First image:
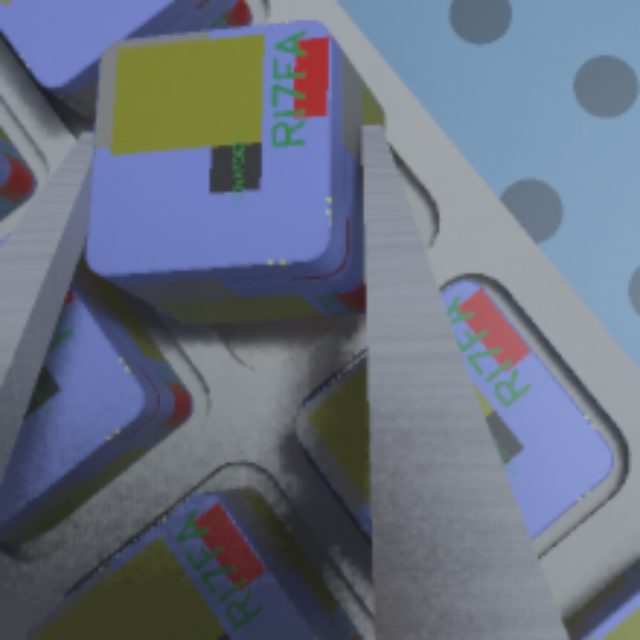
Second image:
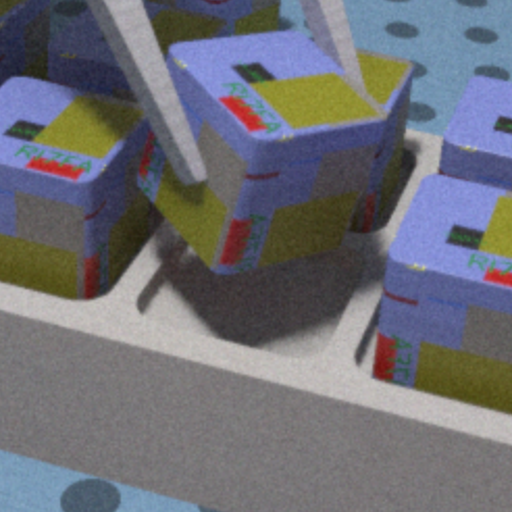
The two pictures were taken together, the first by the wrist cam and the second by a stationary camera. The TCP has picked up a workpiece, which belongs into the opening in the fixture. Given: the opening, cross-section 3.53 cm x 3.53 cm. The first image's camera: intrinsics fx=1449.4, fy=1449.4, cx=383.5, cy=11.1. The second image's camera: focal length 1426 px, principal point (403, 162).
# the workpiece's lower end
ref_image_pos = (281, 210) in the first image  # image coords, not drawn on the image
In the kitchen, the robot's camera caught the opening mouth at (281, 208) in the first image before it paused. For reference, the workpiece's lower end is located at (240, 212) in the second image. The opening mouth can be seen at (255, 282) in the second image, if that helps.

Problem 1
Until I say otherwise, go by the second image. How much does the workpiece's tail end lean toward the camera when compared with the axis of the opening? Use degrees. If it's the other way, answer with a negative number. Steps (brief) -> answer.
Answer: Leading end at (240, 212)
20 mm back along its center line: (268, 119)
If it were straight, that would be at (247, 114)
The difference has a component of 1.3 px toward the camera
At about 3.0 px/mm, that's 1.3 / 3.0 = 0.4 mm
Its tail end leans asin(0.4 / 20) = 1° that way, so its leading end points away from the camera
=> 1
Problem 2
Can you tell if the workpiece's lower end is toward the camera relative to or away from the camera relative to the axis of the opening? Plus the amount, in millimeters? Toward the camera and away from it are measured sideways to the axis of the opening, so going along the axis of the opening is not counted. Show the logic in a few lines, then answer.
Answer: The second image: leading end at (240, 212), opening at (255, 282)
The first image: leading end at (281, 210), opening at (281, 208)
Let g be the gap along the axis, d the offset away from the second image's camera, and s the offset to the right in the second image
s ≈ -3.4 mm
In the second image it looks 12.1 mm out along the axis: 0.8 g + 0.6 d = 12.1
In the first image it looks 0.3 mm across the axis (down is positive): 0.99 d + 0.15 s = 0.3
Solving: g = 14.5 mm, d = 0.8 mm
=> away, 0.8 mm
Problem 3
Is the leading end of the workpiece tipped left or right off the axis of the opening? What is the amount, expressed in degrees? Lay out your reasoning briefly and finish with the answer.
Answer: Leading end at (240, 212)
20 mm back along its center line: (268, 119)
If it were straight, that would be at (247, 114)
The difference has a component of 21.5 px right
At about 5.94 px/mm, that's 21.5 / 5.94 = 3.6 mm
Its tail end leans asin(3.6 / 20) = 10° that way, so its leading end points left
=> left, 10°
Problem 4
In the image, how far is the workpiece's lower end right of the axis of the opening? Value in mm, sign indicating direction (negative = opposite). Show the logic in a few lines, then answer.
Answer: Leading end at (240, 212), opening at (255, 282)
Gap along the axis ≈ 14.6 mm
Pushed straight in, it lands at (236, 278)
Its miss has a component of 19.0 px left
Scale that way ≈ 5.53 px/mm
Offset = 19.0 / 5.53 = 3.4 mm
=> -3.4
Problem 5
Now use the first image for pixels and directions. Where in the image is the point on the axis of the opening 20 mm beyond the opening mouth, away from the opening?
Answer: (256, 184)
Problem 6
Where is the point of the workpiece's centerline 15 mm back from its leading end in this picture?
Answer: (244, 177)
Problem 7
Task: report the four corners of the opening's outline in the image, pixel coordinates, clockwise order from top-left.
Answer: (111, 190), (305, 38), (457, 227), (256, 390)
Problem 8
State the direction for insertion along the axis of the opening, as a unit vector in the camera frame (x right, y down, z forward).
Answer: [0.10, 0.29, 0.95]
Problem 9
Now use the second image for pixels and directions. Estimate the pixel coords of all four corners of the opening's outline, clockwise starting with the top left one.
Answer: (199, 209), (373, 252), (318, 365), (124, 314)
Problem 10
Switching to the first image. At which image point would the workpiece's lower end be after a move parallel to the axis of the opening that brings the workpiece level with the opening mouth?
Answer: (298, 226)
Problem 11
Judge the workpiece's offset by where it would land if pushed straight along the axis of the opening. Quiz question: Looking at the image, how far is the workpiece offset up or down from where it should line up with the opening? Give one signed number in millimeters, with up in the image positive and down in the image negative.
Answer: -2.6 mm
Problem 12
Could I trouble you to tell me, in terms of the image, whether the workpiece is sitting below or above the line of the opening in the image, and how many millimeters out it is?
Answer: Below, 2.6 mm
